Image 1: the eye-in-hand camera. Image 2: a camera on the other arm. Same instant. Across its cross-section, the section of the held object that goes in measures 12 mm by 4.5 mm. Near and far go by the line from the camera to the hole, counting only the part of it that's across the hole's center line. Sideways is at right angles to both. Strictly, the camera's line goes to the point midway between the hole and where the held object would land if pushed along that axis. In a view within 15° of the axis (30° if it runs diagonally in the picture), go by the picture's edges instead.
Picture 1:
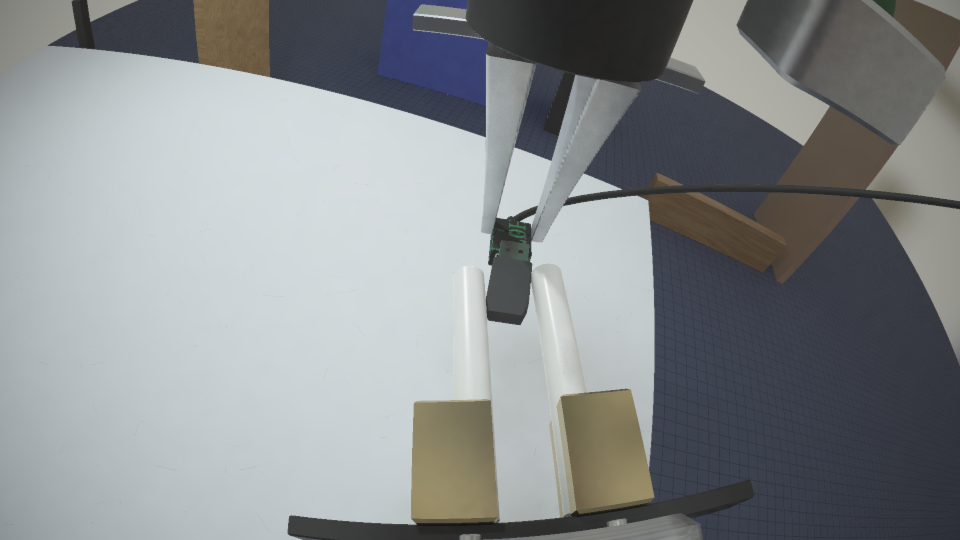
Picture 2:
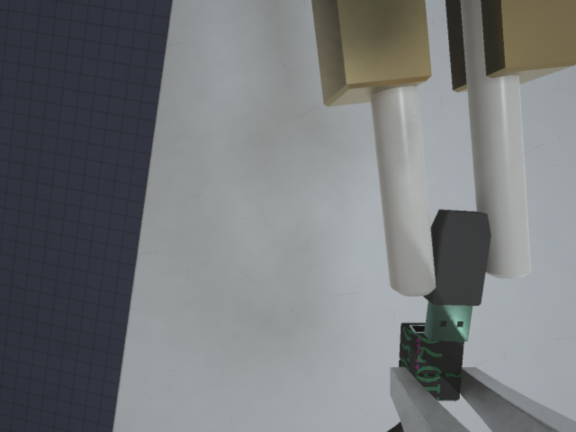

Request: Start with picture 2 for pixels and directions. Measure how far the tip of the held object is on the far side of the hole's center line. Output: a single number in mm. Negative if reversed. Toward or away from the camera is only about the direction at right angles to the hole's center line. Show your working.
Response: Picture 2: tip at (445, 338), hole at (431, 328)
Picture 1: tip at (514, 245), hole at (509, 260)
Let g be the gap along the axis, d the offset away from picture 2's camera, and s the offset to the right in picture 2
s ≈ 4.3 mm
In picture 2 it looks -2.0 mm out along the axis: 0.91 g + 0.42 d - 0.01 s = -2.0
In picture 1 it looks 1.9 mm across the axis (right is positive): -0.55 d - 0.84 s = 1.9
Solving: g = 2.5 mm, d = -10.0 mm
Answer: -10.0
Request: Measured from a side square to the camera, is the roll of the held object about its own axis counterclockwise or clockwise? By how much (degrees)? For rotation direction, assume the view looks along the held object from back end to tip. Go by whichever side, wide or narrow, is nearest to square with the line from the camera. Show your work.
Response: Across its tip, its midline runs from (426, 337) to (463, 338)
Square to the camera, that would run from (424, 333) to (467, 343)
So it's rolled about 31° counterclockwise
Answer: 31 degrees counterclockwise
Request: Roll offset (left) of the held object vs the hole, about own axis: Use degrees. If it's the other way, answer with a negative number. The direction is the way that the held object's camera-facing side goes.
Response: -5
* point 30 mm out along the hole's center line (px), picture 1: (507, 312)
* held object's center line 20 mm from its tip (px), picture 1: (510, 279)
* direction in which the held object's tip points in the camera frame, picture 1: [0.15, -0.70, 0.70]
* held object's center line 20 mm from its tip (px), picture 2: (454, 275)
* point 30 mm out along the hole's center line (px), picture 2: (437, 242)
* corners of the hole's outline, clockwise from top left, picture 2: (411, 325), (446, 325), (452, 332), (415, 332)
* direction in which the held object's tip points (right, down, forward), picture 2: [-0.07, 0.99, 0.14]
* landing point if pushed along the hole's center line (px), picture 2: (444, 345)
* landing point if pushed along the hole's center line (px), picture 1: (514, 242)
